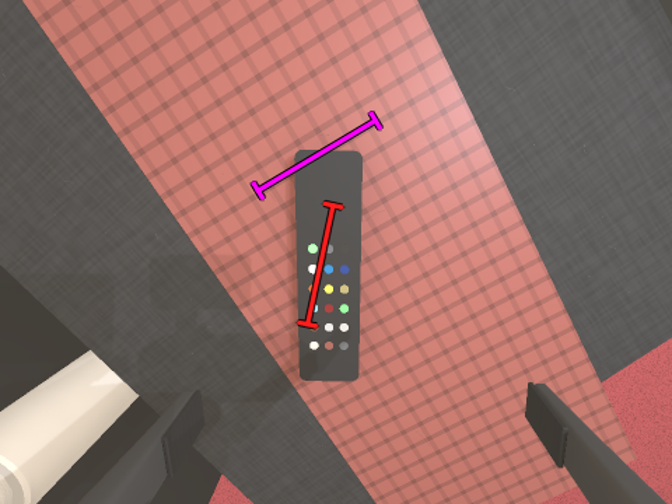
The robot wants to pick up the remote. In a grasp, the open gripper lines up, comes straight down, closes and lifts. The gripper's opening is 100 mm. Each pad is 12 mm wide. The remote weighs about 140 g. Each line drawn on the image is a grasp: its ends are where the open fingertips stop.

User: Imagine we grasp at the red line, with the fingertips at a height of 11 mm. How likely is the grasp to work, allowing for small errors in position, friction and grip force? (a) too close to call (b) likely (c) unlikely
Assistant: c
